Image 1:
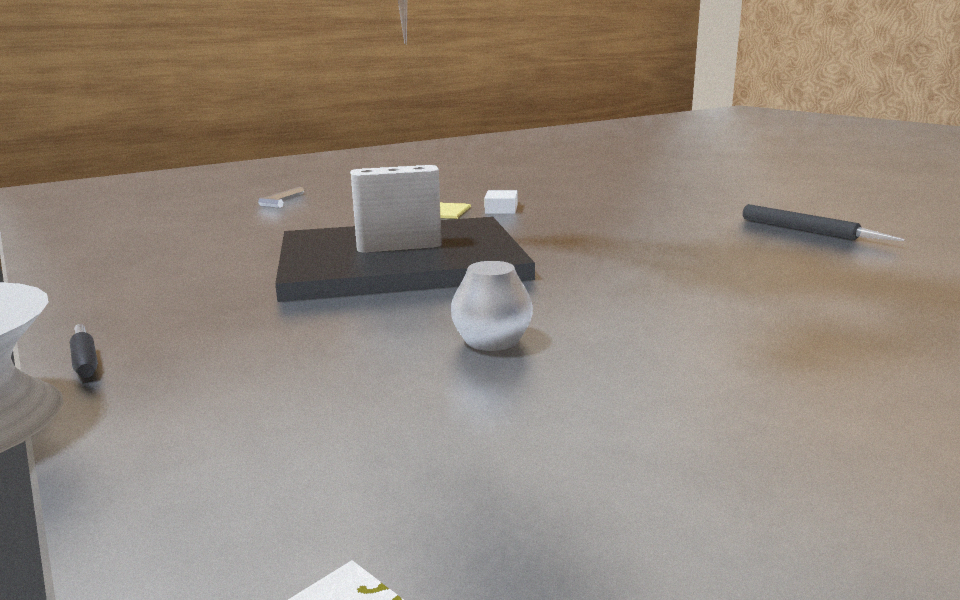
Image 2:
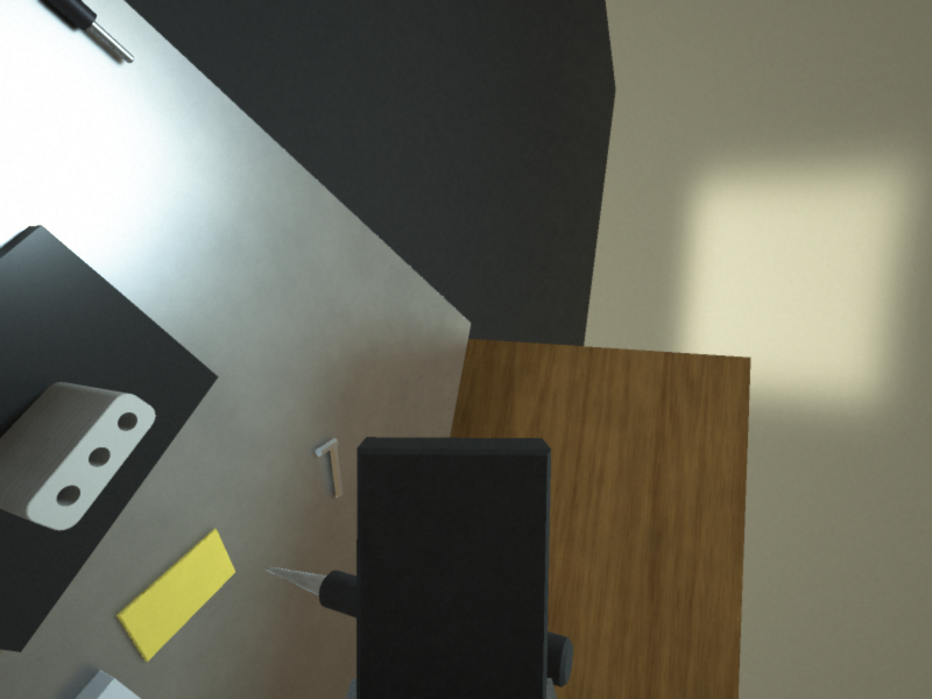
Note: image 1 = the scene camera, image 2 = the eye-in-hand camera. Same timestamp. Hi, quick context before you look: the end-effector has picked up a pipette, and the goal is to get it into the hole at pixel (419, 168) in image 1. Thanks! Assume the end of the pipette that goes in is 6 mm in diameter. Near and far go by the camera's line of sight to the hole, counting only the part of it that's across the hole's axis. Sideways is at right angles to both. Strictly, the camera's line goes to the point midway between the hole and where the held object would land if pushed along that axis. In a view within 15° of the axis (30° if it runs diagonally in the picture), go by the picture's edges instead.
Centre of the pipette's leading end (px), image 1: (405, 44)
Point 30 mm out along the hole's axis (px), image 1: (416, 112)
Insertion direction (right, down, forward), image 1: [0.02, 0.94, 0.35]
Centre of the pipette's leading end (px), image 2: (267, 568)
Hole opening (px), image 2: (68, 495)
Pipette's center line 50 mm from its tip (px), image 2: (396, 608)
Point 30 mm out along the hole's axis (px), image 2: (124, 515)
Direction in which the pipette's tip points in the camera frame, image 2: [-0.90, -0.03, 0.43]
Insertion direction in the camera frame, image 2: [-0.91, -0.07, 0.41]
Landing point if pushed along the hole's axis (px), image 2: (143, 525)
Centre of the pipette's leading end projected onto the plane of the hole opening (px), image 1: (411, 159)
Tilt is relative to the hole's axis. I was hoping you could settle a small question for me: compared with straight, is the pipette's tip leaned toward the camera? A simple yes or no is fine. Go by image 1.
No
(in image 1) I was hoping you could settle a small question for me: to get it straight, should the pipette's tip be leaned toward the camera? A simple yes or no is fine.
Yes
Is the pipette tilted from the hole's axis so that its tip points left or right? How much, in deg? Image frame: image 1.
Right, 1°
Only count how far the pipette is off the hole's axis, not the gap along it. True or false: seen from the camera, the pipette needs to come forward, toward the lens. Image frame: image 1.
True
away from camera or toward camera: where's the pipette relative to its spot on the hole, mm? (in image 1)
away from camera, 30.4 mm
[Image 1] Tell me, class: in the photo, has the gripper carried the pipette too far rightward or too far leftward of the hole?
It has carried it too far leftward.
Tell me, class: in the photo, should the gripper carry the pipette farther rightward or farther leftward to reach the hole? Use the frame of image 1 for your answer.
It should carry it farther rightward.
